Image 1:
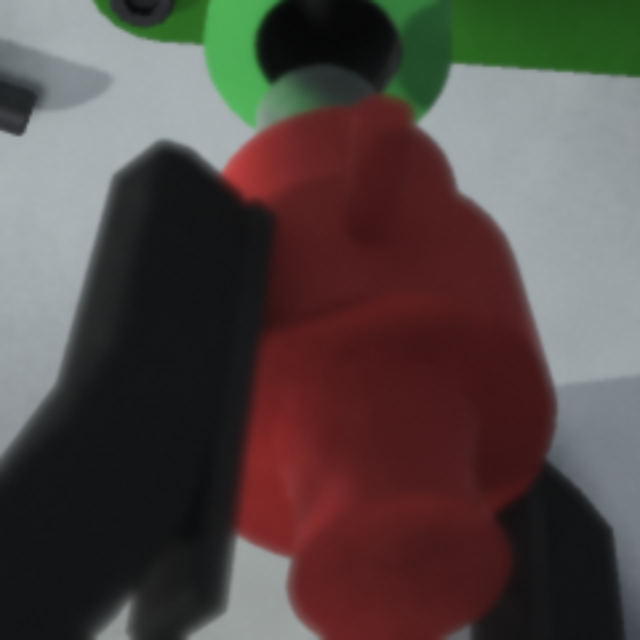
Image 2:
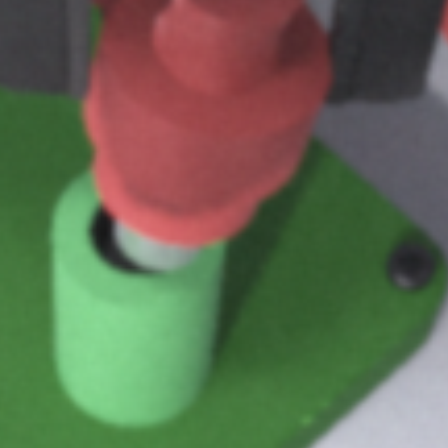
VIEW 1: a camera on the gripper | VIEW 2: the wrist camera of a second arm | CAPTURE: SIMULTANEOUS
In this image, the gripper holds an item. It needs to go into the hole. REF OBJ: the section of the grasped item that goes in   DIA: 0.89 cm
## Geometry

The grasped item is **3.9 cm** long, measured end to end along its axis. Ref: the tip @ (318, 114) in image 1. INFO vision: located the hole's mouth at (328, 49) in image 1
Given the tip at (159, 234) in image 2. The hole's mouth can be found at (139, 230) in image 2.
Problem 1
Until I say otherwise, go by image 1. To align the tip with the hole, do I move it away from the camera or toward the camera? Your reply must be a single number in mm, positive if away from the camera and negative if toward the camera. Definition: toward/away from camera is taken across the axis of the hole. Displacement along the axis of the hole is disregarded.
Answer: -3.1
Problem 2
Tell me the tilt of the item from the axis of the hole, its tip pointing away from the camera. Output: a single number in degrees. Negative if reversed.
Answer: -1
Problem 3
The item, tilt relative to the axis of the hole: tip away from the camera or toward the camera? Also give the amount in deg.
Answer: Toward, 1°
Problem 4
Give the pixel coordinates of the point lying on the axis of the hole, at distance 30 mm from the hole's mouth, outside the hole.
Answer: (298, 339)
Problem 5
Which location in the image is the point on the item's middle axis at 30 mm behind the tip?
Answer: (376, 441)
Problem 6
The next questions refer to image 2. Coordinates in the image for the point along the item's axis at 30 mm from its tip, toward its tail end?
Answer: (219, 41)
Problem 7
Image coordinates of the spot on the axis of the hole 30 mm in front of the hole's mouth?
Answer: (147, 64)
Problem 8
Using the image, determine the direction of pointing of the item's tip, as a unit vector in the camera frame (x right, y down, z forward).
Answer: [-0.16, 0.61, 0.78]
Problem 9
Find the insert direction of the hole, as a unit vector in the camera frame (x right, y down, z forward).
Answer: [-0.01, 0.54, 0.84]
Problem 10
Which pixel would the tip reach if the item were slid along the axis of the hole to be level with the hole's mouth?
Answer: (157, 252)
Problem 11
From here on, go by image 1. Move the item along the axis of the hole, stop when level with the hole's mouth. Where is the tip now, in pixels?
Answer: (321, 85)
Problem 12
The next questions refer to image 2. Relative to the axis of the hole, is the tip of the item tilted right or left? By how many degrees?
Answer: Left, 8°
